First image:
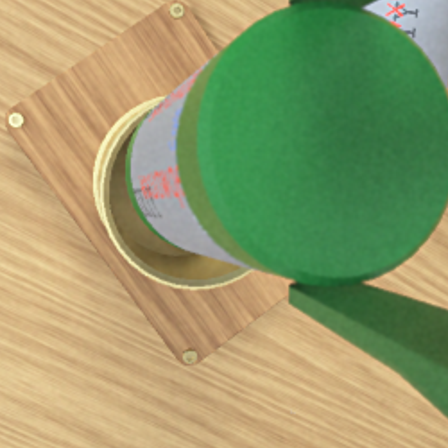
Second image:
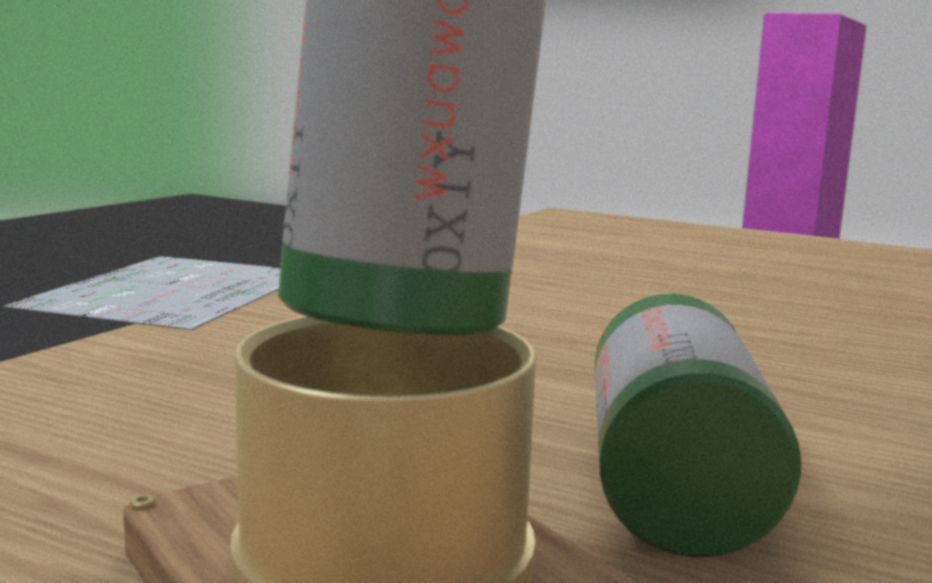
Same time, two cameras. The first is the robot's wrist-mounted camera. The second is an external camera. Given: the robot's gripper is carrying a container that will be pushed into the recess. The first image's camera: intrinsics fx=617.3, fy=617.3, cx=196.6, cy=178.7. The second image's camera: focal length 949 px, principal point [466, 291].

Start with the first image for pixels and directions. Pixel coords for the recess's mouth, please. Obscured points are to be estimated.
[200, 192]
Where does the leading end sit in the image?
[204, 171]
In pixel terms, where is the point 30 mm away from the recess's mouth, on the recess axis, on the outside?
[217, 200]
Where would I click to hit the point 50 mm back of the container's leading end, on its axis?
[255, 160]
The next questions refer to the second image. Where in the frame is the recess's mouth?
[387, 347]
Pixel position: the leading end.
[392, 313]
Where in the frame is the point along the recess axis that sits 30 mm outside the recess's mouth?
[389, 220]
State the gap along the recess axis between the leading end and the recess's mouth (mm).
6 mm
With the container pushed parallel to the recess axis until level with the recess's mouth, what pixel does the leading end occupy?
[391, 337]
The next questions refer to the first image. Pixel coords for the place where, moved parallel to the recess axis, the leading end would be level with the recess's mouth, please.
[201, 170]
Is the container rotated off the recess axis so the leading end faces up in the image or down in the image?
down
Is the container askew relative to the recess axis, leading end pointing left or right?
left
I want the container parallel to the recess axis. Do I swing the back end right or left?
left
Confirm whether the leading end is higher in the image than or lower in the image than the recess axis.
higher
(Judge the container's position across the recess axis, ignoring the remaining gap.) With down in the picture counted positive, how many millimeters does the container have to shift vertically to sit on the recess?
8 mm
